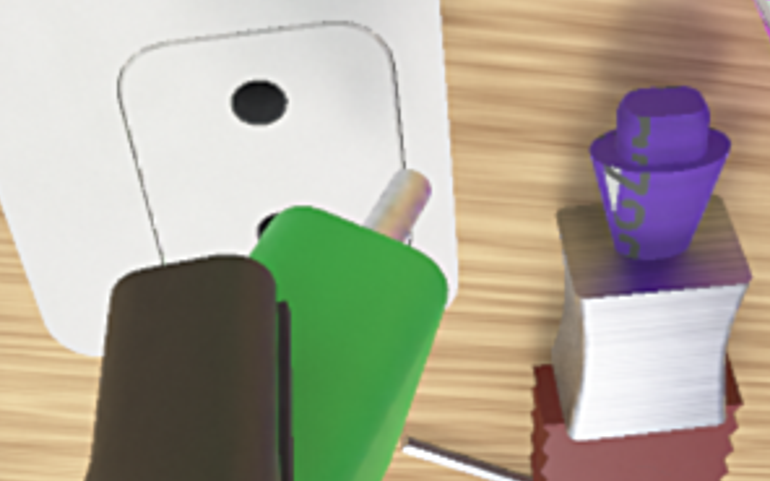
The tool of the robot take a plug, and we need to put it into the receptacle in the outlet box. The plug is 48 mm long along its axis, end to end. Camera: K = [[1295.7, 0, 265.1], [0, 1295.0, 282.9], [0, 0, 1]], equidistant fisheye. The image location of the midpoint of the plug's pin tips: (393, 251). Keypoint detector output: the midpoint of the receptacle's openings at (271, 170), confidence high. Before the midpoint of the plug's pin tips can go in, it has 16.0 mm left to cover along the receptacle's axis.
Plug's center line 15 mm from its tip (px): (339, 344)
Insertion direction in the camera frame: [0.00, -0.69, 0.73]
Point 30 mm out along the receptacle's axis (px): (272, 362)
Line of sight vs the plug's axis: 43°
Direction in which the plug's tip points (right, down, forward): [0.41, -0.61, 0.68]
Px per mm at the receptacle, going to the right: 8.8
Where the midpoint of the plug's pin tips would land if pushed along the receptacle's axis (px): (383, 157)
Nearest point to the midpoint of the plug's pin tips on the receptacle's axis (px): (271, 264)
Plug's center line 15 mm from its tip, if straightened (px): (404, 356)

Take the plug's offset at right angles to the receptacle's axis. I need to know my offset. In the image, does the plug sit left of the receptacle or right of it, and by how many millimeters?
Right of it, 12.8 mm

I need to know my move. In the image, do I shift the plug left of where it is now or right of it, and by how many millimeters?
Left of it, 12.8 mm

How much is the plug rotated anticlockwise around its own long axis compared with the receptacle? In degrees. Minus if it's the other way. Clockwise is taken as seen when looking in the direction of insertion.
-17

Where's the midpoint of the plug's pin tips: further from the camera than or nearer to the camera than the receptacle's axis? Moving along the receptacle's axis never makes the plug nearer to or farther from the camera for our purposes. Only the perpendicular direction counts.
Nearer

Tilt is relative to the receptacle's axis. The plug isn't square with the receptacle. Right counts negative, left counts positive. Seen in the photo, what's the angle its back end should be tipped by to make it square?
-24°

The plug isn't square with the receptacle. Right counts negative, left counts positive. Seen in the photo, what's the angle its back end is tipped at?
24°

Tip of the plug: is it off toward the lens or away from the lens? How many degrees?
Away from the lens, 3°

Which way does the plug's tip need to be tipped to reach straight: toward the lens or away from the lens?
Toward the lens, by 3°.
